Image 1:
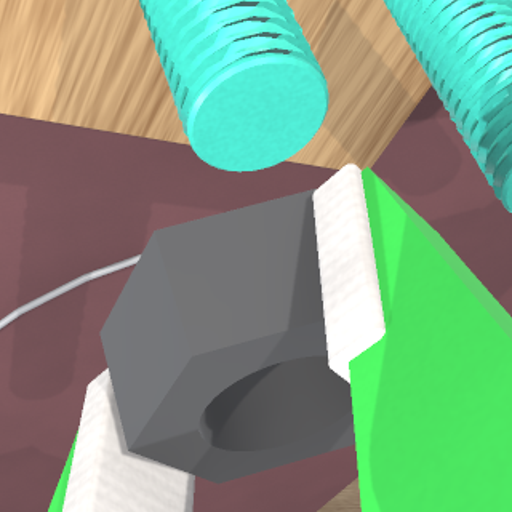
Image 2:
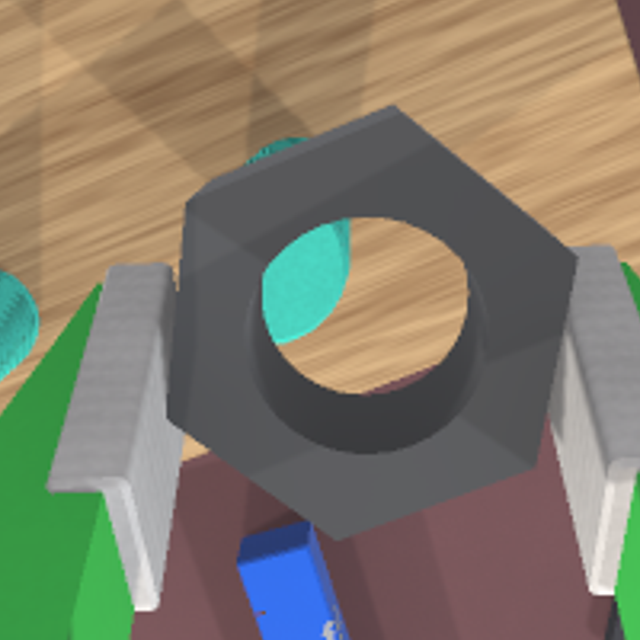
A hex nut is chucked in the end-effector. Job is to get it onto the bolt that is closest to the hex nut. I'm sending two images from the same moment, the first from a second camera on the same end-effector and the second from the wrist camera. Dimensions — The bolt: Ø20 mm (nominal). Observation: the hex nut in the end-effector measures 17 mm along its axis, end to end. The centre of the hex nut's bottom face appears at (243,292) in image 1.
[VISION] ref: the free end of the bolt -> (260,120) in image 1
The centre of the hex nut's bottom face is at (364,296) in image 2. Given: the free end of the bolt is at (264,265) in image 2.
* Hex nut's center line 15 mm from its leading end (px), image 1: (279,392)
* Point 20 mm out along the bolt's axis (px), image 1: (308,234)
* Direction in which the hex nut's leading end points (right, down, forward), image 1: [-0.27, -0.81, 0.51]
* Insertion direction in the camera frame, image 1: [-0.27, -0.81, 0.51]
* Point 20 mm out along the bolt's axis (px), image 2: (248,303)
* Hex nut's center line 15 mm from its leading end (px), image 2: (366,333)
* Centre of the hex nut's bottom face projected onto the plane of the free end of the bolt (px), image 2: (362,259)
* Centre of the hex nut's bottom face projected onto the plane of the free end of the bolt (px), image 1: (202,176)
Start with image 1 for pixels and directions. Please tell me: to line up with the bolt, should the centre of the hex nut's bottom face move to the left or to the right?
Right
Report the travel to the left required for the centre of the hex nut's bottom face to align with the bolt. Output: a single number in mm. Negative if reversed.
-9.8
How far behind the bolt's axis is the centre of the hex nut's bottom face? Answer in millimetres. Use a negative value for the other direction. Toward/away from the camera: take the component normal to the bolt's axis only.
5.9
